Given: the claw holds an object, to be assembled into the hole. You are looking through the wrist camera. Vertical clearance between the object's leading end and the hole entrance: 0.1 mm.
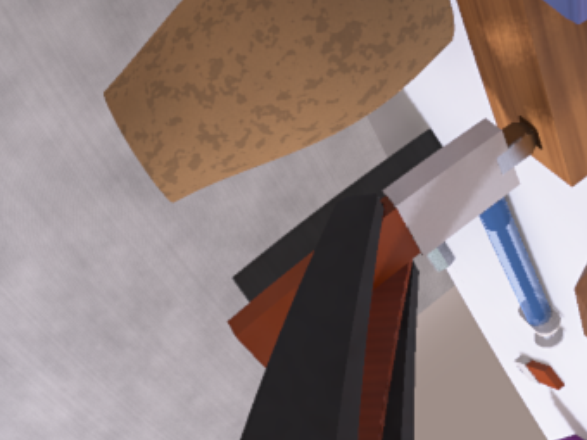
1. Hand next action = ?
It's lined up and straight, so guide it straight in.
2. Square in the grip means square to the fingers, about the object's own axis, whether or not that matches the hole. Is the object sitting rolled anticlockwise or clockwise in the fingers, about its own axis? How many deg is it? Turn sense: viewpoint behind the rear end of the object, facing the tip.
Hard to tell from this view: probably between 19.0° clockwise and 9.0° anticlockwise. A closer look or another angle would help.
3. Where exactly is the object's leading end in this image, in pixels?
[529, 132]
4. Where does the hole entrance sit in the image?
[530, 132]
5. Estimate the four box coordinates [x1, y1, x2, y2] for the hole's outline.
[517, 113, 543, 151]
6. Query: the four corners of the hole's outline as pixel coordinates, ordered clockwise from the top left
[517, 113], [536, 127], [543, 151], [524, 137]
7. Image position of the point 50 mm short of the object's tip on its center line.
[325, 285]
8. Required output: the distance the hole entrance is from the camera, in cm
15.6 cm
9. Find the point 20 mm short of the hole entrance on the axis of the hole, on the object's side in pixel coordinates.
[450, 189]
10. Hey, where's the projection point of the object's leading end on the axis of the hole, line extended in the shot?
[529, 132]
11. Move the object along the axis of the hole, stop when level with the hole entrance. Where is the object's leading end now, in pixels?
[530, 132]
